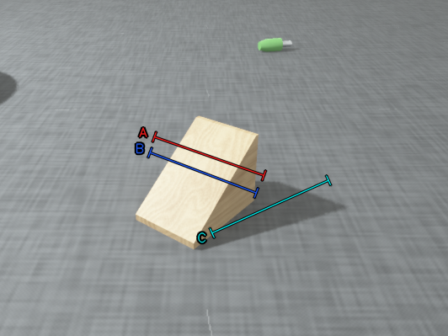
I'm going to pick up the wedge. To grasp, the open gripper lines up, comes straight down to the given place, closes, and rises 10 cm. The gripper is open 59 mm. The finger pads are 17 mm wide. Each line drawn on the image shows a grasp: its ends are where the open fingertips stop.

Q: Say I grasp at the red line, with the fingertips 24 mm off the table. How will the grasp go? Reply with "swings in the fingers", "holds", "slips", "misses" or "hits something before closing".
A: holds
